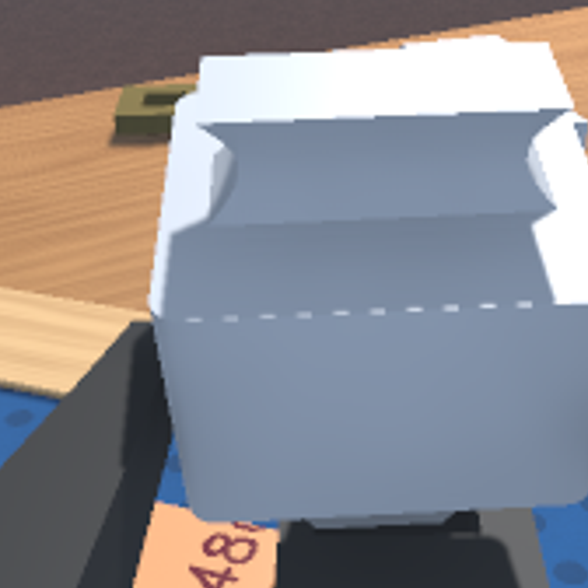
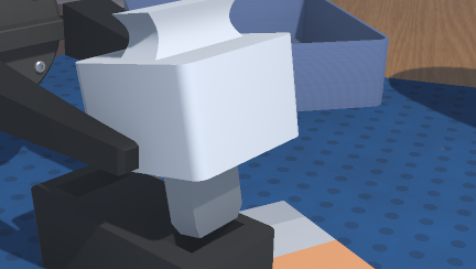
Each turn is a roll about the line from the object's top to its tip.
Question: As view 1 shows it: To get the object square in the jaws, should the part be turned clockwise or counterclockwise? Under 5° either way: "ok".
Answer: ok

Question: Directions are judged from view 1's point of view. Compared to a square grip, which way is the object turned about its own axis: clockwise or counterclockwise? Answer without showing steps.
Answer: counterclockwise

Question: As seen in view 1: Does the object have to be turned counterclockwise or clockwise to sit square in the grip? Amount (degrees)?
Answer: clockwise, 3°

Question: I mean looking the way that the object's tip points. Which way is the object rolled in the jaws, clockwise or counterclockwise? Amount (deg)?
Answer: counterclockwise, 3°
